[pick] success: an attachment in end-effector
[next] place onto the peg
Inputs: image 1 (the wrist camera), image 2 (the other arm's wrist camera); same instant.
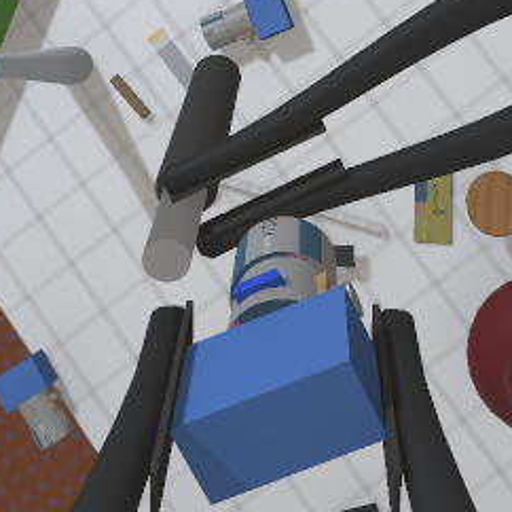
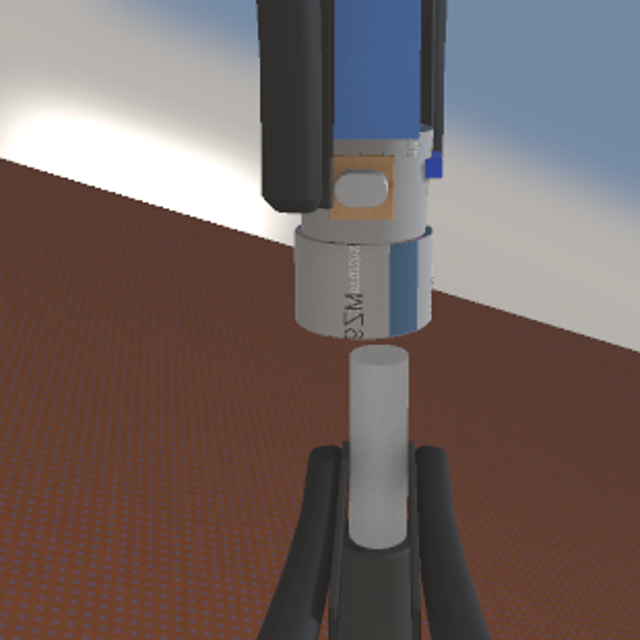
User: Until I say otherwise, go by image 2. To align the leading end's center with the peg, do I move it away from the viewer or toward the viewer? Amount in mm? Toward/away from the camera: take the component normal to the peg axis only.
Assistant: Away, 28.0 mm
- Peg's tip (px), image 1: (166, 260)
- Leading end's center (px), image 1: (285, 261)
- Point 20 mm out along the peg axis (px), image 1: (151, 314)
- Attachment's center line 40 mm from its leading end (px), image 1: (280, 397)
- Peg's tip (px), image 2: (379, 354)
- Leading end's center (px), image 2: (363, 317)
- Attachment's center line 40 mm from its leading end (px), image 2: (364, 46)
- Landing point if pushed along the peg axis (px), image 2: (362, 420)
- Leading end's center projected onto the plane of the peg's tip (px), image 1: (287, 221)
